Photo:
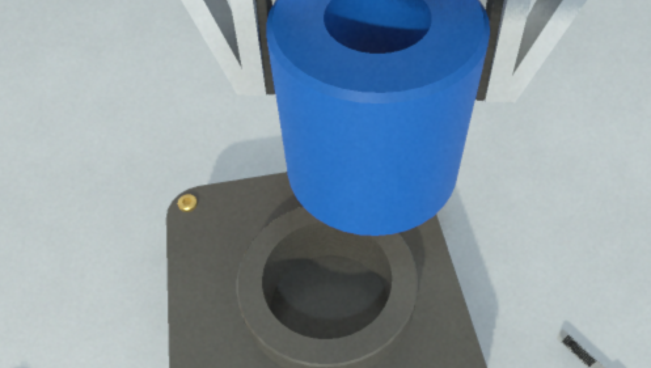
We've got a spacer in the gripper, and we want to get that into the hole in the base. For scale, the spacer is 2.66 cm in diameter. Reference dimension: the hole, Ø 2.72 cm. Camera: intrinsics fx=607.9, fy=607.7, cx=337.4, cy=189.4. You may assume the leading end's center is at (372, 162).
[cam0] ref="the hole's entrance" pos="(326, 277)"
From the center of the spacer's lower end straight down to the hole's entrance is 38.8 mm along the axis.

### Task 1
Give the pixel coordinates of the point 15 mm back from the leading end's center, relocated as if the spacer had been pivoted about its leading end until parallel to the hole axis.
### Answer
(374, 94)
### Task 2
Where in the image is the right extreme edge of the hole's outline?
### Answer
(391, 275)
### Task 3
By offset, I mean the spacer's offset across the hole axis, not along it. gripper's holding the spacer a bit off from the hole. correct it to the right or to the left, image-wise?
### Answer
to the left
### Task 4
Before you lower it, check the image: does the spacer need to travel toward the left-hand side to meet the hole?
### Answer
Yes
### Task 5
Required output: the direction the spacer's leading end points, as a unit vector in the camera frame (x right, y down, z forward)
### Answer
[0.02, 0.58, 0.82]
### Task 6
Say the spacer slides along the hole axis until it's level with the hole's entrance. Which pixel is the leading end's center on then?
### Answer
(368, 276)
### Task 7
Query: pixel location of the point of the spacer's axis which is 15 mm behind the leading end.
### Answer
(374, 94)
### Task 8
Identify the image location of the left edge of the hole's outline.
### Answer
(262, 278)
